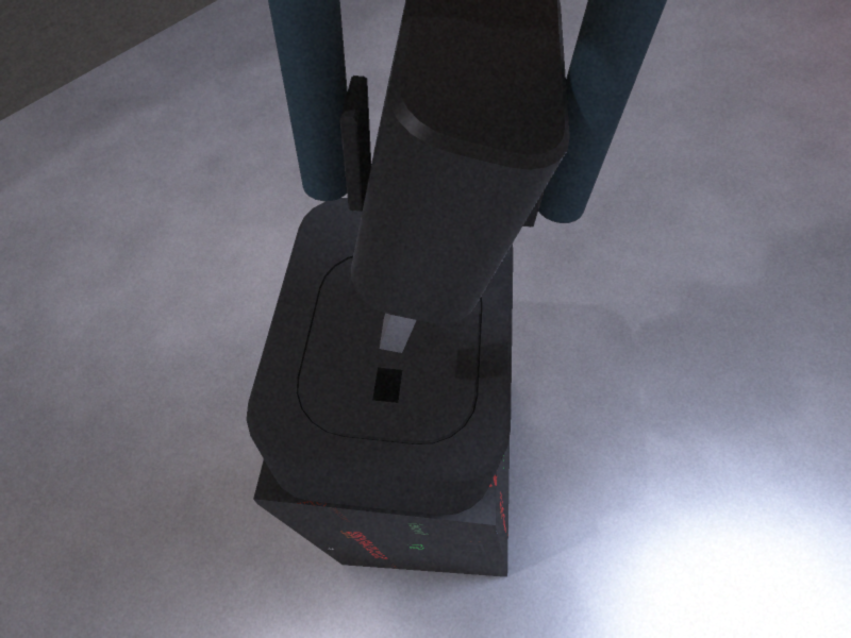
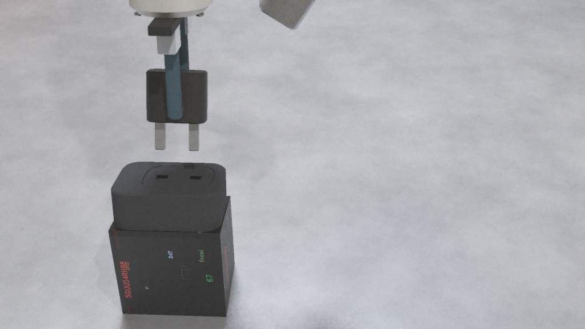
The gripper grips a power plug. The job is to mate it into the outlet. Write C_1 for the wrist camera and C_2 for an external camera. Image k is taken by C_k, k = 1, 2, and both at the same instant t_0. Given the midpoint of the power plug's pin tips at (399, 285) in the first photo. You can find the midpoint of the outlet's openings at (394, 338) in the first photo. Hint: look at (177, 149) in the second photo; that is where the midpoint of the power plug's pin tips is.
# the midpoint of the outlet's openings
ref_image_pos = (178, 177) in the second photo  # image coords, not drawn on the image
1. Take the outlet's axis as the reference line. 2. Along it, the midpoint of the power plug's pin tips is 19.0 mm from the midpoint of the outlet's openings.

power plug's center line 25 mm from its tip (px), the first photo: (431, 194)
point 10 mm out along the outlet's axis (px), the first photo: (394, 312)
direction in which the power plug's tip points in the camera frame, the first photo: [-0.23, 0.50, 0.84]
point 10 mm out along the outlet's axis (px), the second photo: (178, 163)
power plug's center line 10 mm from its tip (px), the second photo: (177, 134)
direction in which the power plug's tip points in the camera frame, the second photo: [-0.03, 0.98, 0.22]
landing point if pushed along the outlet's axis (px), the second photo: (178, 176)
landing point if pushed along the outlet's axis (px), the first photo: (398, 338)
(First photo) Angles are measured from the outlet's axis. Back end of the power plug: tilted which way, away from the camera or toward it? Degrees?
Toward the camera, 2.4°
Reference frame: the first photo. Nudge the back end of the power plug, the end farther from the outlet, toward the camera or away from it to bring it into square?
Away from it
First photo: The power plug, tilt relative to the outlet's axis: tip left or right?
left
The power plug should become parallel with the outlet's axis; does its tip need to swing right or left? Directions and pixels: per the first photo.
right
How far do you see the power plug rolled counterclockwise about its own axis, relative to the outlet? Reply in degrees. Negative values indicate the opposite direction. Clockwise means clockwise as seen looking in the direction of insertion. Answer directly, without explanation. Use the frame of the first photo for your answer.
0.6
